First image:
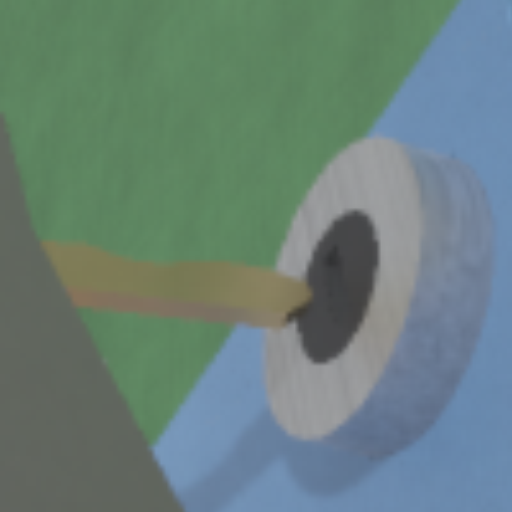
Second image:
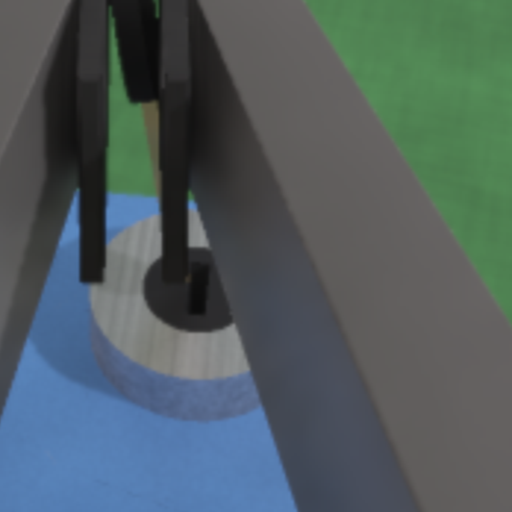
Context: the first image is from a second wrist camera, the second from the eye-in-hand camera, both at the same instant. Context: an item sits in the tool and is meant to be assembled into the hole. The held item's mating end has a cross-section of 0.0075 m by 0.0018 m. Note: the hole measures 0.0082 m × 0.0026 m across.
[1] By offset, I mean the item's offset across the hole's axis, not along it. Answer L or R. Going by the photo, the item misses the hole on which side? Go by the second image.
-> L
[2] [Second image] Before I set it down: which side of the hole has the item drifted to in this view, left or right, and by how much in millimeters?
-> Left, 1.9 millimeters
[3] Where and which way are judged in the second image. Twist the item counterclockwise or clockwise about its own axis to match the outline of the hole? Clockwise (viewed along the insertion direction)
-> Clockwise
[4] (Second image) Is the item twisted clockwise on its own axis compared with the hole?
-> No
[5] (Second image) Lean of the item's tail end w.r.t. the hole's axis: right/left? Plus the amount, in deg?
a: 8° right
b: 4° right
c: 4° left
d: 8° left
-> d
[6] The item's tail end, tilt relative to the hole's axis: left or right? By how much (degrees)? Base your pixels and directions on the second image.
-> Left, 8°
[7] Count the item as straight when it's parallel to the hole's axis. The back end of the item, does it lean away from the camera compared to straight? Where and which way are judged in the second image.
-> No
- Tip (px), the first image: (306, 297)
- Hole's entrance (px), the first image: (336, 286)
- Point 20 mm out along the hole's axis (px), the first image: (119, 226)
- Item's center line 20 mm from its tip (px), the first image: (80, 271)
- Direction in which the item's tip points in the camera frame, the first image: [0.98, 0.12, 0.15]
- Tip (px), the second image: (181, 275)
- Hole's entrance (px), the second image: (197, 288)
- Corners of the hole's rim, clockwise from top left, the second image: (190, 261), (210, 264), (204, 316), (183, 313)
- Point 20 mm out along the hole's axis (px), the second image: (199, 156)
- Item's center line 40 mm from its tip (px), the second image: (138, 15)
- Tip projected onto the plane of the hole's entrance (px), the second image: (181, 287)
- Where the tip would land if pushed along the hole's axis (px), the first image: (326, 303)
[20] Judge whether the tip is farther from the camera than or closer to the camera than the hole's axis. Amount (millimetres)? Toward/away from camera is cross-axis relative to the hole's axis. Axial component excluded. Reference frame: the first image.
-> Farther, 1.1 mm
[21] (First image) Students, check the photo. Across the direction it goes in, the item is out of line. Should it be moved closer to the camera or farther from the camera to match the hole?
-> Closer
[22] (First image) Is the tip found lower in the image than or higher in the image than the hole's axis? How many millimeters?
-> Lower, 1.6 mm
